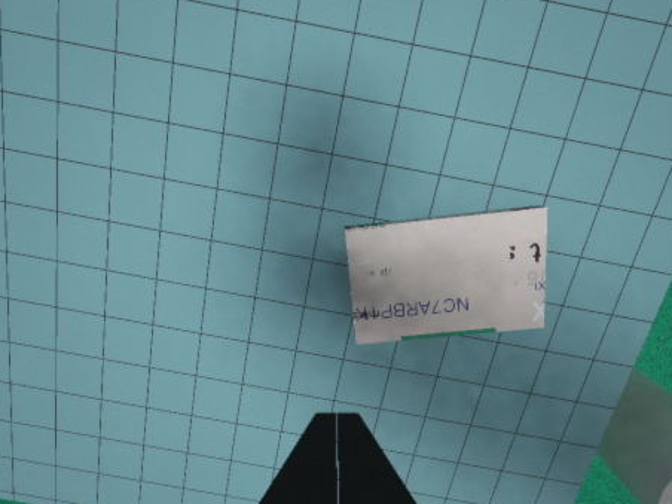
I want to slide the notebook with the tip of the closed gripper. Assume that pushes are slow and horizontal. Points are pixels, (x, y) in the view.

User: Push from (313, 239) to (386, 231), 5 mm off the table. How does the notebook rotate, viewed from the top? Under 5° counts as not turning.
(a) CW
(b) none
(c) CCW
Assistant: a
